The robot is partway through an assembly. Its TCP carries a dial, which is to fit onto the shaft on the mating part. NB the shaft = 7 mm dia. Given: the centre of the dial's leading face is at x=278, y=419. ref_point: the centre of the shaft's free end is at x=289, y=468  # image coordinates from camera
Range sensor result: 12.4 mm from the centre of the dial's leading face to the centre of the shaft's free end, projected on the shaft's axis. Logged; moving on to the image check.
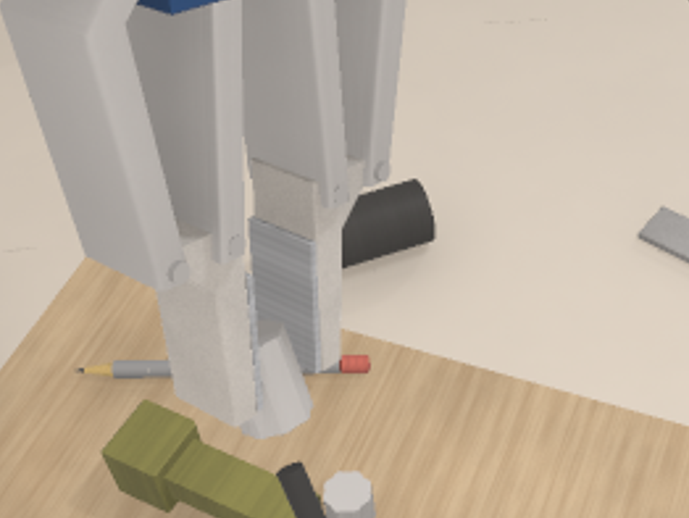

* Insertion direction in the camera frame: [0.33, 0.89, 0.32]
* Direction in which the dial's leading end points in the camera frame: [0.25, 0.85, 0.46]
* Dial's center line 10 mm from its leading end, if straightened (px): x=262, y=383
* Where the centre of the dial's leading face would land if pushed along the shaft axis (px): x=297, y=463
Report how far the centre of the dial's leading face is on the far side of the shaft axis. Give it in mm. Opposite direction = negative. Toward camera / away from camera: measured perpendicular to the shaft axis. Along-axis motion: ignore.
2
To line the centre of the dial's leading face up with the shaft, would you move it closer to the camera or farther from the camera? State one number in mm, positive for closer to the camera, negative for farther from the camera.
2
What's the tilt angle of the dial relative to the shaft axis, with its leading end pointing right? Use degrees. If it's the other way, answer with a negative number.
-2
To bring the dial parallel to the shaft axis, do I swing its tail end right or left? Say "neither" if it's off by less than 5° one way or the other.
neither
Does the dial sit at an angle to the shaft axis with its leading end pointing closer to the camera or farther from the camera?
Farther
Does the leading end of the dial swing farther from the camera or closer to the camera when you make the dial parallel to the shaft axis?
Closer
